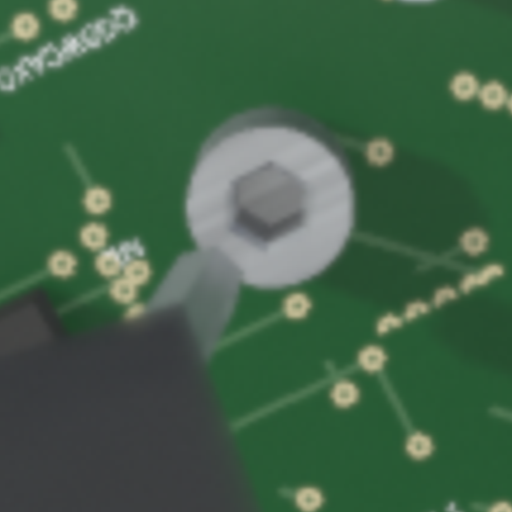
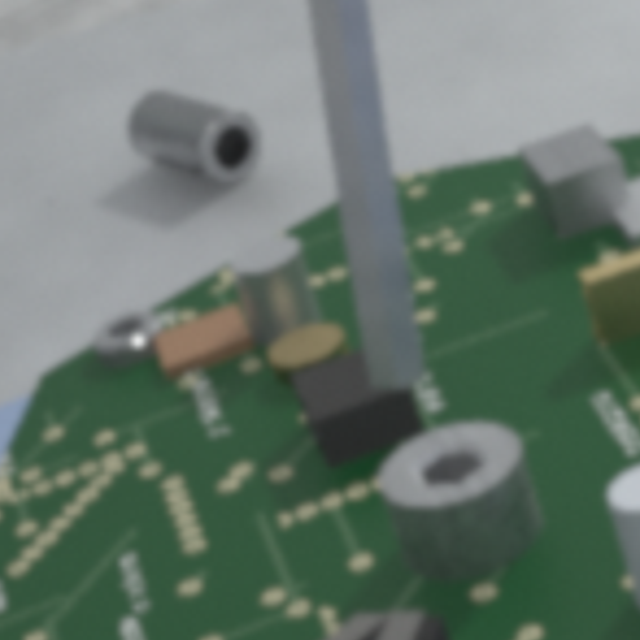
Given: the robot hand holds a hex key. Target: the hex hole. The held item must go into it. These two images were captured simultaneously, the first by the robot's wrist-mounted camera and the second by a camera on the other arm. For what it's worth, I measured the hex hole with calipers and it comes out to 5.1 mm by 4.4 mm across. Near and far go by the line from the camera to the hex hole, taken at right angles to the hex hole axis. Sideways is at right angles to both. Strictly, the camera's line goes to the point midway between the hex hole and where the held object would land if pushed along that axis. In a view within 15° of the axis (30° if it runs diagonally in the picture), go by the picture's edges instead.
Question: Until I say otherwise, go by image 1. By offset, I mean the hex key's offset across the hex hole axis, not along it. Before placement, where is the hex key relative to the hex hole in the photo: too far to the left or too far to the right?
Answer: It's too far to the left.
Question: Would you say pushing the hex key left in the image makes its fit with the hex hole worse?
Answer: Yes
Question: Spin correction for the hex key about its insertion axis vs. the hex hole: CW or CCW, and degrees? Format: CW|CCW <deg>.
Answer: CCW 11
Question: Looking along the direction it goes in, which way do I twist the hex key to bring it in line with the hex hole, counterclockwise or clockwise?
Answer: Twist it 11° counterclockwise.
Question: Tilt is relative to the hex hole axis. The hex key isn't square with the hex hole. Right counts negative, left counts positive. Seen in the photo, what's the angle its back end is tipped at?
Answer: 3°
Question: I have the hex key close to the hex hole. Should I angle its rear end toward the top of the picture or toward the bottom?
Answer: Bottom
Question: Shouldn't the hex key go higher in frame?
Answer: Yes
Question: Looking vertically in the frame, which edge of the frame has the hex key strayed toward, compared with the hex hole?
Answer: The bottom edge
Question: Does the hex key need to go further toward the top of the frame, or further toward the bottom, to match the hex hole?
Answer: Further toward the top
